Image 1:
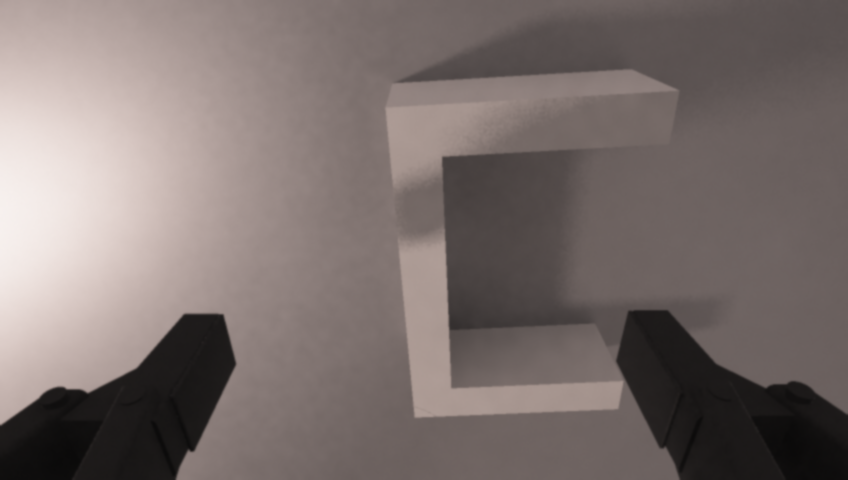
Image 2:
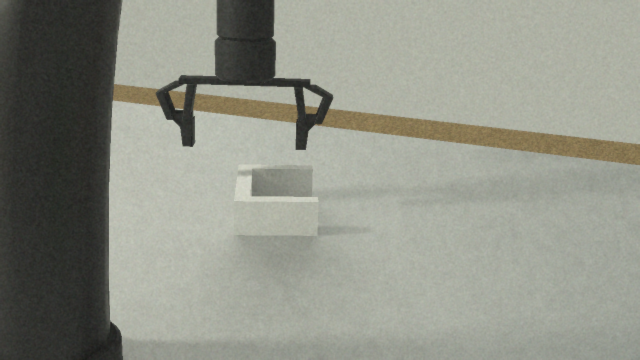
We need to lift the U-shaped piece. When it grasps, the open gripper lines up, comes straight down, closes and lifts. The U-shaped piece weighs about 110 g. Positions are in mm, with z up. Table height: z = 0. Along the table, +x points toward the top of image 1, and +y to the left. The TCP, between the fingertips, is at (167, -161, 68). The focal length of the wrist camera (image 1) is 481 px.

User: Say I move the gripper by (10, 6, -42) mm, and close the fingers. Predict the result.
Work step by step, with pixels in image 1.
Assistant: Open fingertips: (251, 228) and (561, 226)
Their height above the table: 25 mm
Way in: clear.
The fingers overlap it by 8 mm from their tips.
Width at the pads: 15 mm
Once gripped, the pads press on it head-on.
Weight: about 110 g
Center of mass: (481, 259), 27 mm horizontally from the middle of where it's gripped
The pads can hold that.
Answer: It's held firmly, and lifts cleanly.

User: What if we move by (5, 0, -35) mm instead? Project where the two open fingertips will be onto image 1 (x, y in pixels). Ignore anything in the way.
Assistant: (266, 254) and (583, 251)

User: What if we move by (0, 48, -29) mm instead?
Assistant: (107, 277) and (430, 274)

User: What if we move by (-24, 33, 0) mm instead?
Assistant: (129, 405) and (487, 402)

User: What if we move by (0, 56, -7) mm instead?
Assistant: (31, 321) and (402, 318)

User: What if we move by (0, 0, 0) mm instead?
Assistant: (229, 339) and (620, 336)

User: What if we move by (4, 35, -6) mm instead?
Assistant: (103, 314) and (483, 311)
